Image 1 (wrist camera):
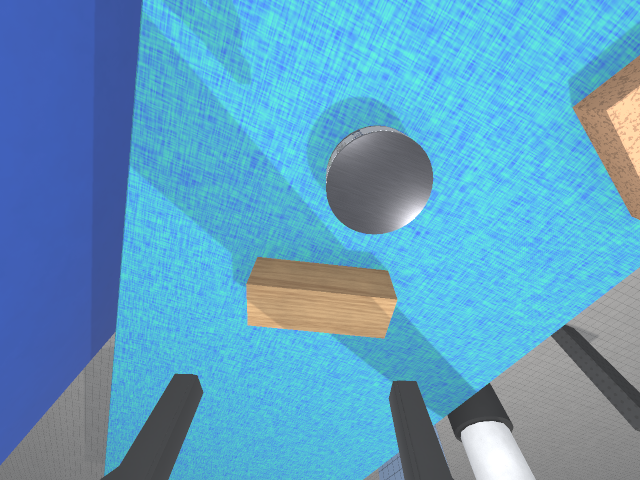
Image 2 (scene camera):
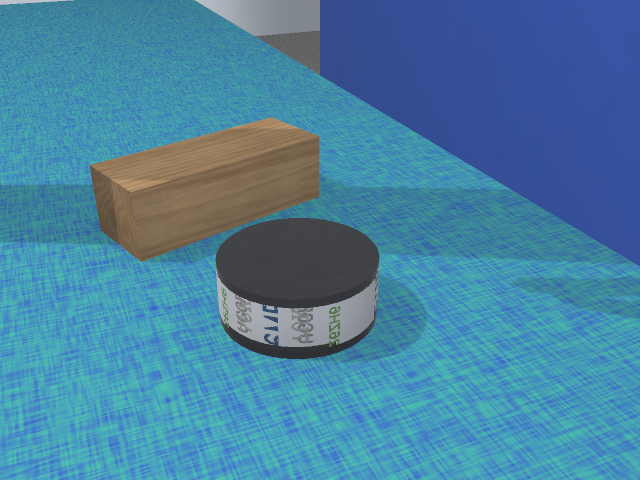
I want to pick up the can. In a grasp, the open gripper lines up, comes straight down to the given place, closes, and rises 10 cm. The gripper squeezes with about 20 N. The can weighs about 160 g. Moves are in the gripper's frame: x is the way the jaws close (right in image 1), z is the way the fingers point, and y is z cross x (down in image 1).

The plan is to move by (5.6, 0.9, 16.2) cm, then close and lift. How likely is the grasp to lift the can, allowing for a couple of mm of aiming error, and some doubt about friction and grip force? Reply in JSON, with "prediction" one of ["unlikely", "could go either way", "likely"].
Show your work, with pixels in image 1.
Open fingertips: (333, 224) and (413, 226)
Their height above the table: 1.8 cm
Way in: clear.
The fingers overlap it by 1.7 cm from their tips.
They meet a corner or a slope.
That's too steep for friction to hold.
Answer: {"prediction": "unlikely"}

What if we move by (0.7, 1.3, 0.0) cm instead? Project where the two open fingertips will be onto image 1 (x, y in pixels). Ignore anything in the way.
(224, 402) and (402, 408)

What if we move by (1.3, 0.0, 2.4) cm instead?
(248, 336) and (408, 340)

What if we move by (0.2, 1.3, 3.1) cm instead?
(234, 341) and (378, 345)

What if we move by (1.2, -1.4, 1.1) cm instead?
(235, 337) and (420, 343)
